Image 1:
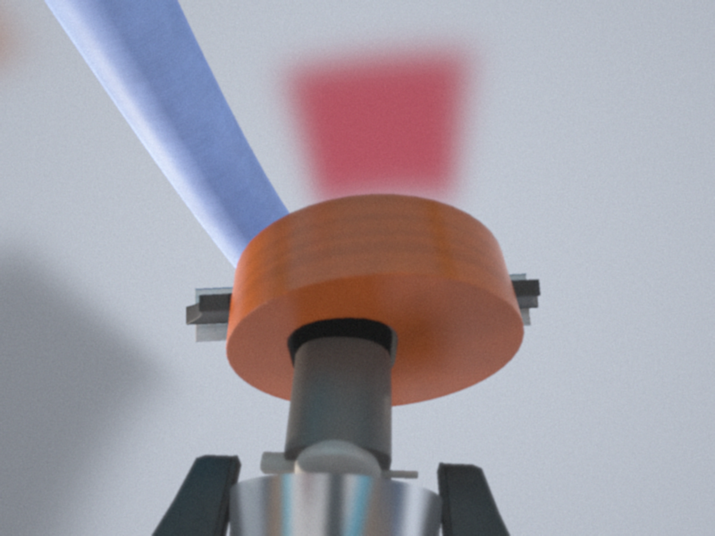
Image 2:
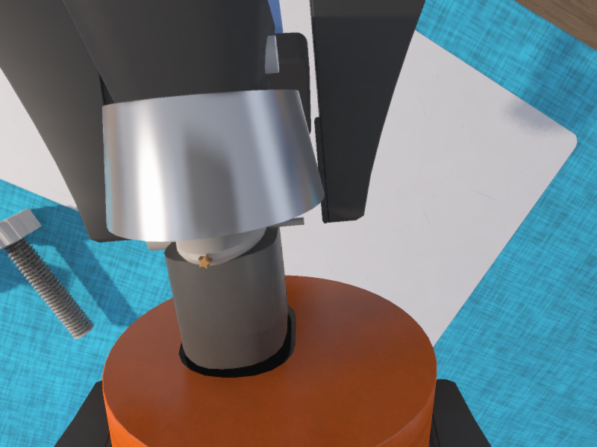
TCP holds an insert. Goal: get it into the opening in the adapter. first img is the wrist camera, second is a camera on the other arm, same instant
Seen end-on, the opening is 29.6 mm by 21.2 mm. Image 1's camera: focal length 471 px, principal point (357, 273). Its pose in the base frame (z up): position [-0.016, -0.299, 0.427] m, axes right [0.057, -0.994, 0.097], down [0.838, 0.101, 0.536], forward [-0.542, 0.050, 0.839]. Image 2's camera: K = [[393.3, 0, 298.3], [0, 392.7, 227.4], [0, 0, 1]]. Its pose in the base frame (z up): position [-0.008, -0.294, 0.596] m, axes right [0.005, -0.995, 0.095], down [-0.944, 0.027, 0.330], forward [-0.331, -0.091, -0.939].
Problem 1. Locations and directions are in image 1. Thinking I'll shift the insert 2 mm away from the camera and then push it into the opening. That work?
No. That move goes the wrong way. Tilt the insert's back end 5° right, pivoting on its tip. Move the insert 2 mm toward the camera. Then slide it straight in.
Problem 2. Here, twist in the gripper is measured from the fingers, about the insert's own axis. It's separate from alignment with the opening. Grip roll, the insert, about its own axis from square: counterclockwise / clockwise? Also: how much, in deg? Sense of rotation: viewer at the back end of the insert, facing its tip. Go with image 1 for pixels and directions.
0°
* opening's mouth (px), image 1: (343, 354)
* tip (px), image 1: (344, 365)
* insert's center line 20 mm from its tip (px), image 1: (339, 461)
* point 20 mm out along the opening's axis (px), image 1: (347, 448)
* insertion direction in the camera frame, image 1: [-0.05, -0.81, 0.58]
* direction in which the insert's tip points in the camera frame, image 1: [0.04, -0.82, 0.58]
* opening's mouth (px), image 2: (241, 329)
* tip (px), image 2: (240, 327)
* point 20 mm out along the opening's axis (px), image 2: (237, 242)
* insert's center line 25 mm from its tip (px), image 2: (223, 212)
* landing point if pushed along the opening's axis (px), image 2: (240, 335)
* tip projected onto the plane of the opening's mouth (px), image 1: (344, 358)
